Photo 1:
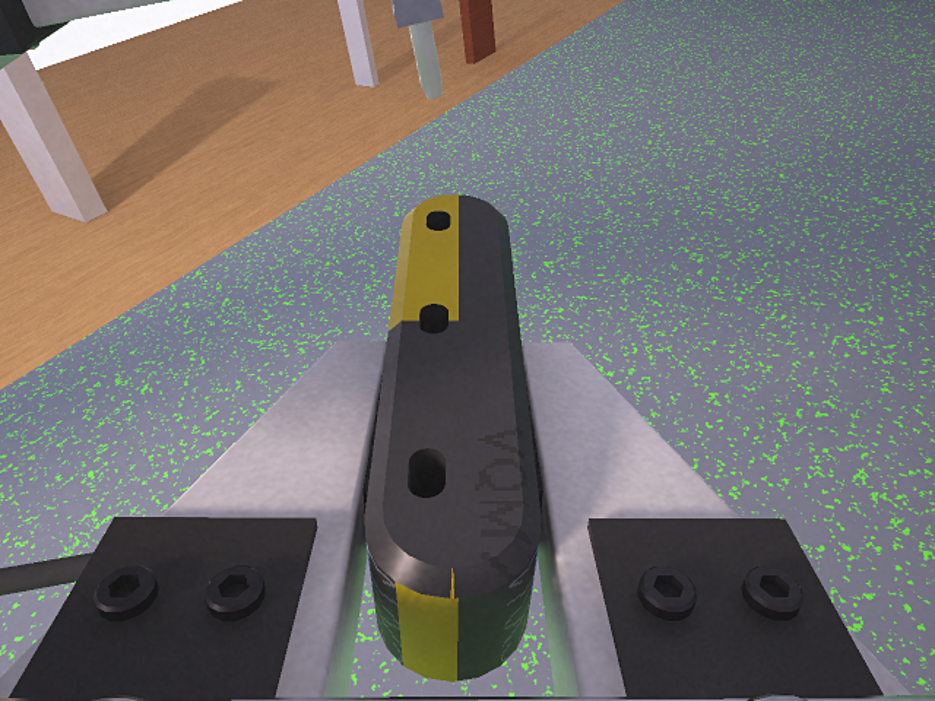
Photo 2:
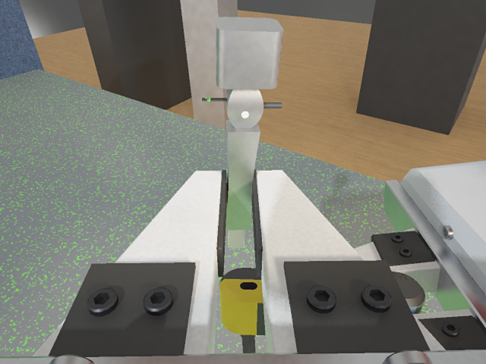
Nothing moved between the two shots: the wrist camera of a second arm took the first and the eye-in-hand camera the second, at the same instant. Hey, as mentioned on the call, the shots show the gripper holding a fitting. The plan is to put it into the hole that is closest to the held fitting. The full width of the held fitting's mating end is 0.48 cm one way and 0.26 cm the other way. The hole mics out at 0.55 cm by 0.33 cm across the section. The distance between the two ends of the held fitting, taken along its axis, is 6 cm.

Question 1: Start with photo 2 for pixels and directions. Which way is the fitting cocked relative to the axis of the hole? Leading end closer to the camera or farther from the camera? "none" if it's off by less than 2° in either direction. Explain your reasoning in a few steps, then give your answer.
If it were straight, the fitting would be seen about 52° from end-on
It's seen about 41° from end-on
Its tail end leans 52 - 41 = 11° closer to the camera, so its leading end points farther from the camera
Final answer: Farther

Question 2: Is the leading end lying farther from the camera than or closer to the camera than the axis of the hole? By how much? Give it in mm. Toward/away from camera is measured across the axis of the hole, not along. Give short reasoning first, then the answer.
Photo 2: leading end at x=235, y=246, hole at x=248, y=285
Photo 1: leading end at x=433, y=93, hole at x=438, y=220
Let g be the gap along the axis, d the offset away from photo 2's camera, and s the offset to the right in photo 2
s ≈ -3.8 mm
In photo 2 it looks 11.0 mm out along the axis: 0.71 g + 0.7 d + 0.02 s = 11.0
In photo 1 it looks -0.4 mm across the axis (right is positive): 1.0 d + 0.01 s = -0.4
Solving: g = 16.0 mm, d = -0.4 mm
Final answer: 0.4 mm closer

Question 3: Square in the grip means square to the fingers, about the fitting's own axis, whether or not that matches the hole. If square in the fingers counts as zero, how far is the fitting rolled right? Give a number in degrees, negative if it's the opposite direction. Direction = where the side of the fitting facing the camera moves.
5

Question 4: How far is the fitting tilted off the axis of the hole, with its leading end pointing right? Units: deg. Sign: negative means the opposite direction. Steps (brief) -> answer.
Leading end at x=235, y=246
50 mm back along its center line: x=245, y=78
If it were straight, that would be at x=234, y=65
The difference has a component of 11.7 px right
At about 4.77 px/mm, that's 11.7 / 4.77 = 2.5 mm
Its tail end leans asin(2.5 / 50) = 3° that way, so its leading end points left
Final answer: -3

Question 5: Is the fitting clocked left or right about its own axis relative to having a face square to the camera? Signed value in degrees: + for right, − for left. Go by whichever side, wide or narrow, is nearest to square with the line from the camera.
8
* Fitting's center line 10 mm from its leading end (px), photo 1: x=416, y=9
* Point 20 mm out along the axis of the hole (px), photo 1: x=436, y=69
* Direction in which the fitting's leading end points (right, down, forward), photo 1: [0.16, 0.71, 0.68]
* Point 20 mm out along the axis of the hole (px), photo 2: x=249, y=233
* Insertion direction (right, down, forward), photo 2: [0.00, 0.88, 0.47]
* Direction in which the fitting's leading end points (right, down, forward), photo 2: [-0.05, 0.78, 0.62]
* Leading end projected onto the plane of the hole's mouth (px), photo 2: x=236, y=286
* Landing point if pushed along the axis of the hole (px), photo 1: x=435, y=207
